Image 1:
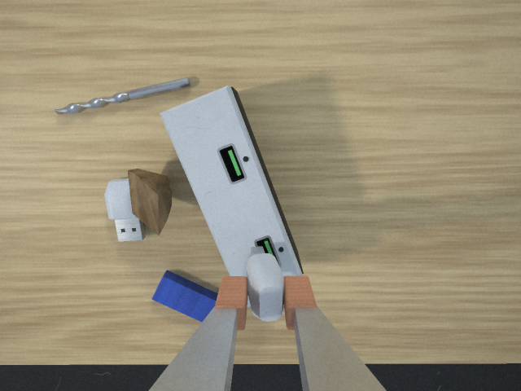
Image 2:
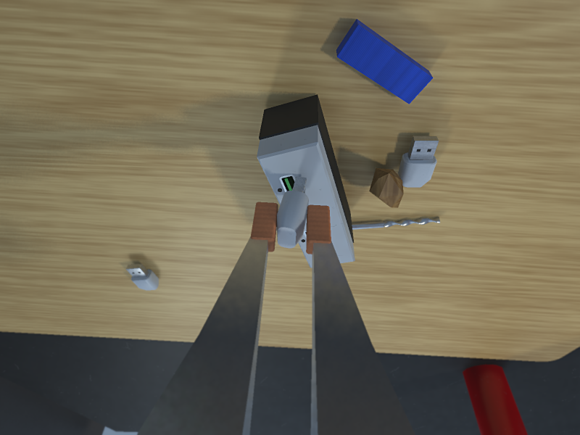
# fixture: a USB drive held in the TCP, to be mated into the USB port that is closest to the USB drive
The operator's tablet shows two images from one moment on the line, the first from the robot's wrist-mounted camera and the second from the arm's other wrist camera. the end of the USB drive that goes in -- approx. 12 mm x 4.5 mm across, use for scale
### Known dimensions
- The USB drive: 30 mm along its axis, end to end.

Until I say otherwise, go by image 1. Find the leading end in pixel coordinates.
(256, 261)
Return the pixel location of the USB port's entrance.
(268, 253)
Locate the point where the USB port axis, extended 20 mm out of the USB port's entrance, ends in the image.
(268, 278)
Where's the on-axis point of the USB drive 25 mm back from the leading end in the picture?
(268, 295)
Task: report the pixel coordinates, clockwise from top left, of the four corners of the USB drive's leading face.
(250, 246), (262, 245), (262, 275), (251, 276)
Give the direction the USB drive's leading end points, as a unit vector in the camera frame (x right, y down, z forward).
[-0.15, -0.24, 0.96]
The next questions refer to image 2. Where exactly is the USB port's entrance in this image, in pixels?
(291, 187)
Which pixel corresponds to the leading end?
(300, 187)
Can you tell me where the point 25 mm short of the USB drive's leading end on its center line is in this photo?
(289, 228)
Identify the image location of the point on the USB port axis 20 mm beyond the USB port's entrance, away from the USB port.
(289, 220)
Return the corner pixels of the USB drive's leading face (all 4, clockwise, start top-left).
(296, 175), (307, 177), (305, 198), (295, 196)
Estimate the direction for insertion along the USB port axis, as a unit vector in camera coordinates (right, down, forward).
[0.04, -0.72, 0.69]
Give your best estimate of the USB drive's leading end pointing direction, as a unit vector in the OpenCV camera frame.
[0.20, -0.69, 0.70]
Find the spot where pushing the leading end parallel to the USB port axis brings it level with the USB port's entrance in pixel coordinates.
(301, 184)
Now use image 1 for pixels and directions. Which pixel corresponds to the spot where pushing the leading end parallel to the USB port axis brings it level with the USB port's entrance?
(256, 259)
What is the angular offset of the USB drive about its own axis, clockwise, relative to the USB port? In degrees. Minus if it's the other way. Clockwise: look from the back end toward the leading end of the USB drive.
20
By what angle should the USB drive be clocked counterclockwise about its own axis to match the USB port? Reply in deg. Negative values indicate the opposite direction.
20
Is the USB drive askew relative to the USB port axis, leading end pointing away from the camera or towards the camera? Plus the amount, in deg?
Towards, 1°
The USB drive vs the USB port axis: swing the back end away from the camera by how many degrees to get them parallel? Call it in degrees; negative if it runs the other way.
-1
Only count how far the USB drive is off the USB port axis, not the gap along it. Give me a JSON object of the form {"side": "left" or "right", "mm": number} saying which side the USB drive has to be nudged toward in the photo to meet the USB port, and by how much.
{"side": "right", "mm": 4.2}
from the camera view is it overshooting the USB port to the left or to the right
to the left
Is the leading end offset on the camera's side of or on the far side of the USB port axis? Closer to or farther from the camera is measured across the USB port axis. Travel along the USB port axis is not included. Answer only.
Far side
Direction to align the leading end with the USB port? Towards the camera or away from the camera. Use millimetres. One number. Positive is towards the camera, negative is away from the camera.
2.1
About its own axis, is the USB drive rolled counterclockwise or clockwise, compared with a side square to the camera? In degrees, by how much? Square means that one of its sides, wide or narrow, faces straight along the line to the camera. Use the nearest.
Clockwise, 16°
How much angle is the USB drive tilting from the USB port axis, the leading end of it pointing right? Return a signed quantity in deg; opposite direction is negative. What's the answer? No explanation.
-9
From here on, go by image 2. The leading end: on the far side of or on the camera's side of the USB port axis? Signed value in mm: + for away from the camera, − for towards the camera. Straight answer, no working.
-2.0
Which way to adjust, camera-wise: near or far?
Far.
